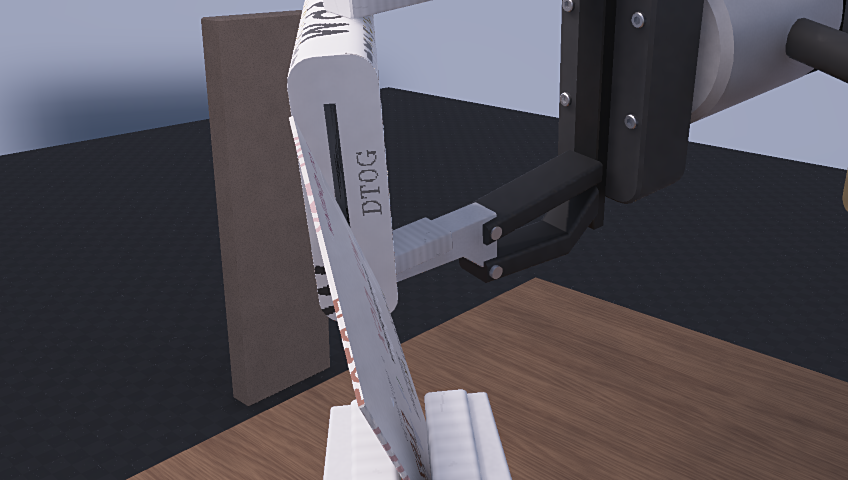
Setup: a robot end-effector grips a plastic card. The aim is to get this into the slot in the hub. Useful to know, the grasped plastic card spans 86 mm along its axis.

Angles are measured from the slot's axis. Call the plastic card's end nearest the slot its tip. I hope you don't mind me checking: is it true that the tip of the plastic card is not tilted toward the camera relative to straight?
No
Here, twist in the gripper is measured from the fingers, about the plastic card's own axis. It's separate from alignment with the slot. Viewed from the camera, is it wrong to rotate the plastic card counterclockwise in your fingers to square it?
Yes
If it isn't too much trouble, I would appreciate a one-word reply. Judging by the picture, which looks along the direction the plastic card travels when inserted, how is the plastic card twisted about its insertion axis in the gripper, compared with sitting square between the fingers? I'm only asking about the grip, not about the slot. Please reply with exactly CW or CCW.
CCW
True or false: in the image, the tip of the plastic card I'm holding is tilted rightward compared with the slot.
False
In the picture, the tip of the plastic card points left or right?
left
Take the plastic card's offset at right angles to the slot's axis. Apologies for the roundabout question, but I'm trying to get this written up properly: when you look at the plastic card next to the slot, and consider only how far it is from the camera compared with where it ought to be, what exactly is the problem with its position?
It's too close to the camera
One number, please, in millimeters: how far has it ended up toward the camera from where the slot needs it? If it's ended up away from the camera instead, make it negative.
+4 mm
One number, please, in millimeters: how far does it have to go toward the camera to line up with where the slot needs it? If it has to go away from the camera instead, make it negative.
-4 mm
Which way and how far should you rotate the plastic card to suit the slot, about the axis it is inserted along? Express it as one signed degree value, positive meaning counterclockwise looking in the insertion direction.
-17°
